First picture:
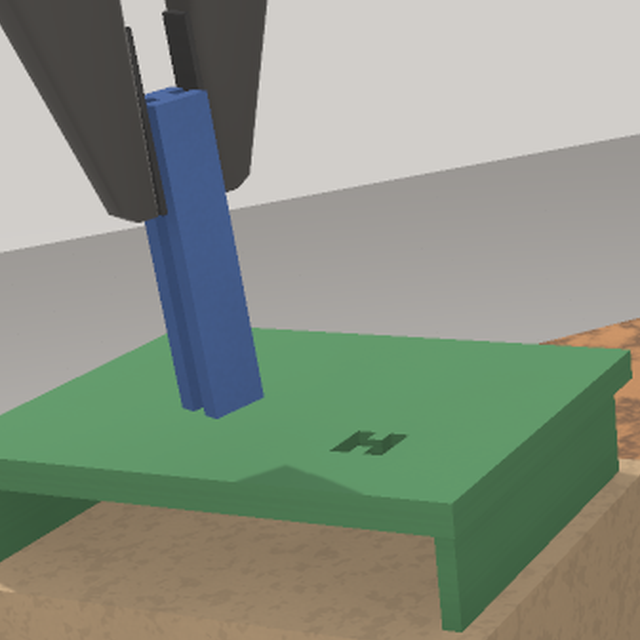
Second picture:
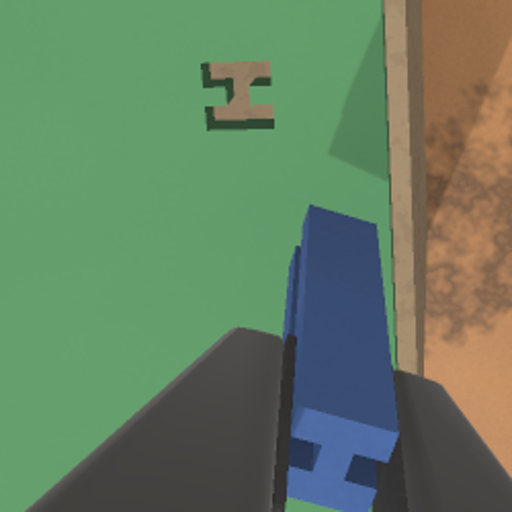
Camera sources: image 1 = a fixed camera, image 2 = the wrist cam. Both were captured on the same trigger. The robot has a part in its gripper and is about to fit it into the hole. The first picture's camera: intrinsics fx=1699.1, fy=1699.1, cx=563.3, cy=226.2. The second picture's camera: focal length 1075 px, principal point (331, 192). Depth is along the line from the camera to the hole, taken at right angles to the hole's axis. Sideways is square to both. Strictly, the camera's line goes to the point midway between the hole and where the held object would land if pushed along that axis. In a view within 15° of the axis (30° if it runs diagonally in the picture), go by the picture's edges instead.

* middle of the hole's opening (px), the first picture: (369, 442)
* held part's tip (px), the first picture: (223, 402)
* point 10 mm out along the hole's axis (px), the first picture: (363, 377)
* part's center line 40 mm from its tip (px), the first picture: (170, 131)
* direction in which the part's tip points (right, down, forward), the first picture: [0.12, 0.95, 0.30]
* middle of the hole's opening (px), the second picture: (237, 96)
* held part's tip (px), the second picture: (332, 245)
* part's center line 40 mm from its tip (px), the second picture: (333, 429)
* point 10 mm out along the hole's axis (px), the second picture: (222, 117)
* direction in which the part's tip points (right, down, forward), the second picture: [0.00, -0.34, 0.94]
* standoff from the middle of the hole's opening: 9.1 mm
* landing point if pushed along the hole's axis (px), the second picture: (339, 218)
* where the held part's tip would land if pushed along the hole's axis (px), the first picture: (230, 462)
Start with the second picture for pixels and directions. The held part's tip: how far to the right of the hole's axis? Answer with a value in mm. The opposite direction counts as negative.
17.8
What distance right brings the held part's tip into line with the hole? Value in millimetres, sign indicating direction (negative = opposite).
-17.8
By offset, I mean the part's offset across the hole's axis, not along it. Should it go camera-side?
Yes.
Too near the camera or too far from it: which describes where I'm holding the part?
Too far from it.
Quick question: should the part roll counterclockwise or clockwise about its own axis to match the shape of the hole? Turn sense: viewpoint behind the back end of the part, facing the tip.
counterclockwise
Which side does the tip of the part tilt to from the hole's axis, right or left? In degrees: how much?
left, 5°
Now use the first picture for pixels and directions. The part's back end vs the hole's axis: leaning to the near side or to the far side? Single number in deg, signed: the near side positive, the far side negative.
4
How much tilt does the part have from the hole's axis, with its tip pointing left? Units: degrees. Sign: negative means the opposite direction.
-4
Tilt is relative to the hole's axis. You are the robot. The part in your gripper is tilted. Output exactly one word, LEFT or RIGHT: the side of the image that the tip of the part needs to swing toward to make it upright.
LEFT
